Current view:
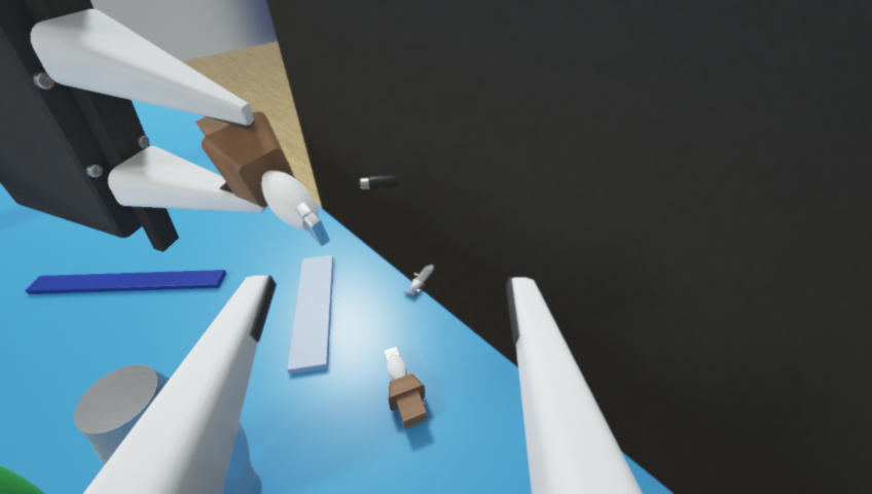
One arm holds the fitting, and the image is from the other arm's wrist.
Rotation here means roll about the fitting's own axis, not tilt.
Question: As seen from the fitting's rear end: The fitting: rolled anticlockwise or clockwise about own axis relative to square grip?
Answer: Clockwise
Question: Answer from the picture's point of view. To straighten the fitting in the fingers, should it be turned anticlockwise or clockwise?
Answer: Clockwise
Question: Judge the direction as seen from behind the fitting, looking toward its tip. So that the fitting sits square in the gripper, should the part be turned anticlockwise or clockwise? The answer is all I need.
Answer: Anticlockwise
